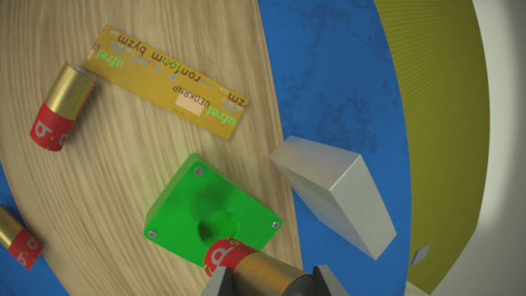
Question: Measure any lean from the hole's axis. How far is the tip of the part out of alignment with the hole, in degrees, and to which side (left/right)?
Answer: 22 degrees, left

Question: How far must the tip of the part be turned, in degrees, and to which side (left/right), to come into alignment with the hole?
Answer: 22 degrees, right

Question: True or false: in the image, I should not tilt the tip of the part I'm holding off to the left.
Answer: True

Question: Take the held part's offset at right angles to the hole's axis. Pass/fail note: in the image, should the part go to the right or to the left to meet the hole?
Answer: To the right

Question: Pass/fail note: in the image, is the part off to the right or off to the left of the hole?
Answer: Off to the left

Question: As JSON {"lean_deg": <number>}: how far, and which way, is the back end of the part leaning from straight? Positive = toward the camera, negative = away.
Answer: {"lean_deg": 2}
